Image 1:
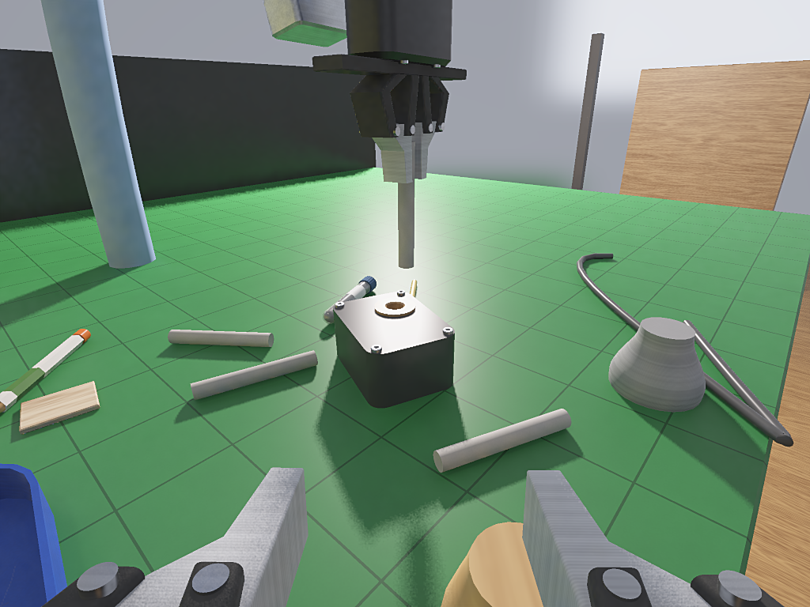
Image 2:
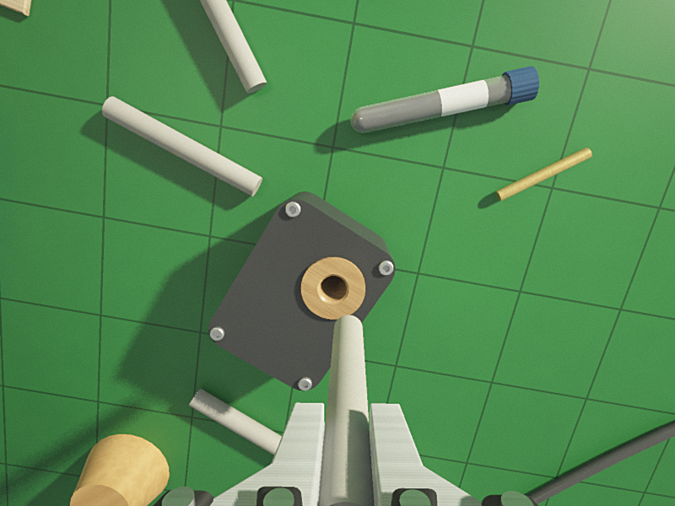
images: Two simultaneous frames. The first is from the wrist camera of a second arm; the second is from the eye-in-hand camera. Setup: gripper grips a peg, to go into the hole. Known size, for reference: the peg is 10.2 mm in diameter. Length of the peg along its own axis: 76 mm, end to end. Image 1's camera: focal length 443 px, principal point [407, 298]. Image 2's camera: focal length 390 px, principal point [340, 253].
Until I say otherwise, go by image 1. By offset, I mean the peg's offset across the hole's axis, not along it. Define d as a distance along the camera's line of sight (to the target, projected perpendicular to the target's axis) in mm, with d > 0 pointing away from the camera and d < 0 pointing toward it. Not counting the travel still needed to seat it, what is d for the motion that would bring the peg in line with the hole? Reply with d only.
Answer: -2.4
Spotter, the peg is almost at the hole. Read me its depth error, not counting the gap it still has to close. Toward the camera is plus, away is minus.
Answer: -2.4 mm
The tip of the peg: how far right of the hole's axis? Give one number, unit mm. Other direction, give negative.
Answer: 8.0
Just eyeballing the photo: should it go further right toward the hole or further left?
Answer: It should go further left.
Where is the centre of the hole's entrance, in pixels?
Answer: [394, 305]
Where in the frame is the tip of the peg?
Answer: [406, 265]
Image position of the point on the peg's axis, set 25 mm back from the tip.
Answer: [406, 228]
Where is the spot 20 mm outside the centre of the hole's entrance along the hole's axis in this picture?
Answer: [394, 277]
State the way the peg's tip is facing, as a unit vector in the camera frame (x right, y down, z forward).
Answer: [0.00, 0.91, 0.42]
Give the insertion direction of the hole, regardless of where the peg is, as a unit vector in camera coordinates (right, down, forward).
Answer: [0.01, 0.92, 0.40]
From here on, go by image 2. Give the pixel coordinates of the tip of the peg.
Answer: [348, 328]
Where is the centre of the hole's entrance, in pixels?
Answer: [333, 289]
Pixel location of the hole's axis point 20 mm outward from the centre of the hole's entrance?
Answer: [331, 307]
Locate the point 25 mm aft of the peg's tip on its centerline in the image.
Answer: [347, 365]
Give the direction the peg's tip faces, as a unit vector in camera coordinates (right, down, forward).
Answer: [0.02, -0.26, 0.96]
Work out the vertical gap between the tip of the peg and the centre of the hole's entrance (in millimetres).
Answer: 26.8
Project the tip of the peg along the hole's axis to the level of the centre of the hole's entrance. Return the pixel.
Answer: [348, 301]
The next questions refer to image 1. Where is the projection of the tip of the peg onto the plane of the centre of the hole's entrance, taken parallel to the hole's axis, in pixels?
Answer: [406, 303]
